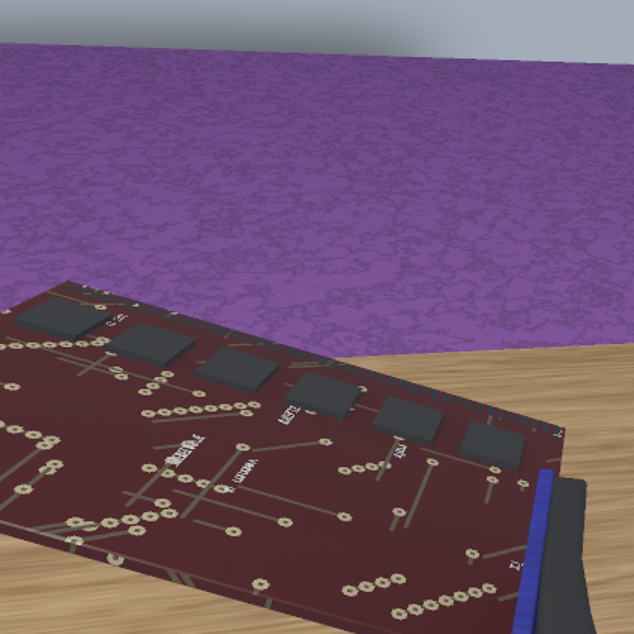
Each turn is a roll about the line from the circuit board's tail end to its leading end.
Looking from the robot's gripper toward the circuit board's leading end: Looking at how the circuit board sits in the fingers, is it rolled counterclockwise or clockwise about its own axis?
clockwise
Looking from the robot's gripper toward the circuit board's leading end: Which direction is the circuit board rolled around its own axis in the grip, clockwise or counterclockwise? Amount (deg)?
clockwise, 12°
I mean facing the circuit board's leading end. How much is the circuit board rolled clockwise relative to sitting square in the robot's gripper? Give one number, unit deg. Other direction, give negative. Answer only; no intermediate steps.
-12
